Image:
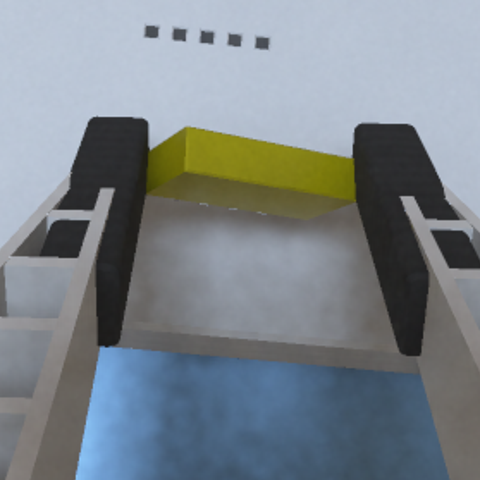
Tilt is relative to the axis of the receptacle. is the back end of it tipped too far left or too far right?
right
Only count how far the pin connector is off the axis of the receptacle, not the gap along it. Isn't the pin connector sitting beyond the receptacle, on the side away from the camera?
No
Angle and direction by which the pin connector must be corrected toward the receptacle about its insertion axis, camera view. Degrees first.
3° clockwise
